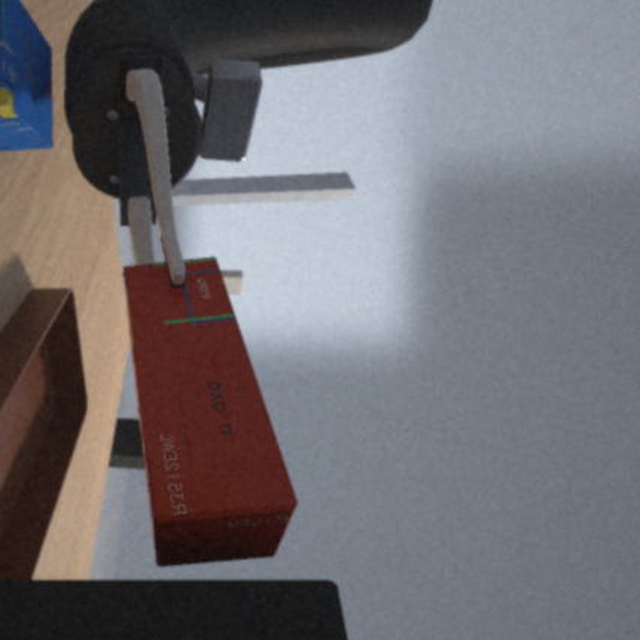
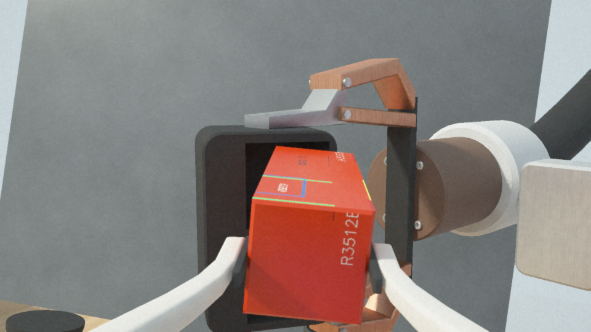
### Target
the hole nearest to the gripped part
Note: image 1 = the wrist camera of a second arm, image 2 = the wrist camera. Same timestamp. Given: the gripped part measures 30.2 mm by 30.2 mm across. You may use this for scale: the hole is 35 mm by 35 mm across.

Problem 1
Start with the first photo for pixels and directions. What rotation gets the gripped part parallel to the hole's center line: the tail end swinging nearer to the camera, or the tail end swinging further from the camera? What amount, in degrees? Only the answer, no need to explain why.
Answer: 16° nearer

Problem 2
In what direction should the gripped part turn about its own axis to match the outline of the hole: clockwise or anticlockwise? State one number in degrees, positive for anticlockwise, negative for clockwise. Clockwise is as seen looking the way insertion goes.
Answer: 5

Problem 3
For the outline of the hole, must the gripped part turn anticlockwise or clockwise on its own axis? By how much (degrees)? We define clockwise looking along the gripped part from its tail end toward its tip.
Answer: 5° anticlockwise

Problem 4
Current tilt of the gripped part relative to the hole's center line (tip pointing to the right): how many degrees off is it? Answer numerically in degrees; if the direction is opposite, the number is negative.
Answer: 6

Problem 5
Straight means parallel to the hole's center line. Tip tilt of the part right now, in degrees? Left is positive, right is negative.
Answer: -6°

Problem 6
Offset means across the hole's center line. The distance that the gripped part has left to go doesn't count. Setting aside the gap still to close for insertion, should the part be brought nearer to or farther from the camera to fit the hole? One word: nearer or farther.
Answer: farther

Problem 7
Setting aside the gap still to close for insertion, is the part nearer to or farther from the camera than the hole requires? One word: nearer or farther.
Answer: nearer

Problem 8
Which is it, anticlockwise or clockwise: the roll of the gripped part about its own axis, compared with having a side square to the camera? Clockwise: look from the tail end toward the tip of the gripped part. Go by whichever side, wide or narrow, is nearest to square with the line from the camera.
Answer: Anticlockwise

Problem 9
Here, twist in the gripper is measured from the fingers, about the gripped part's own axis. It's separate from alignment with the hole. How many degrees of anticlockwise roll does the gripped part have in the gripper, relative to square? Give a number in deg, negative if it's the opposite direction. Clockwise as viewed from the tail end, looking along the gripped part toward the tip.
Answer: -3

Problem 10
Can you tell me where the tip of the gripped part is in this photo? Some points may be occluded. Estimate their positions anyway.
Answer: (220,541)

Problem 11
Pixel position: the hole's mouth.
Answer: (216,579)

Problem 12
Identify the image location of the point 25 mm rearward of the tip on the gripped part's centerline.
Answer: (200,443)

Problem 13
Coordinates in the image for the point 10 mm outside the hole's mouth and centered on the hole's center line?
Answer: (212,533)

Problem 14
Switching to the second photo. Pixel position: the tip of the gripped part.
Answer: (310,186)

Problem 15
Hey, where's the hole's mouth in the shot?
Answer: (288,184)

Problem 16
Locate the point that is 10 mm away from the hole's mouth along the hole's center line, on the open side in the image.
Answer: (294,189)

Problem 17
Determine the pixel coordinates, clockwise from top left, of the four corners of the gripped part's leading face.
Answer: (278,148), (350,155), (342,224), (272,217)

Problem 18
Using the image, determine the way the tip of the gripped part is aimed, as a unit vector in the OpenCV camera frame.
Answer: [0.02, -0.19, 0.98]

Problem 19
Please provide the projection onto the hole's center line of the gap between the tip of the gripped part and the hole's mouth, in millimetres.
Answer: 7.8

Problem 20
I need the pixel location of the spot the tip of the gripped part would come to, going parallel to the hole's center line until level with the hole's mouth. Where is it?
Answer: (305,183)

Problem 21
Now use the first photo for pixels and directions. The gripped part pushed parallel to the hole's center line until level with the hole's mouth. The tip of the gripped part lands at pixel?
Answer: (224,579)
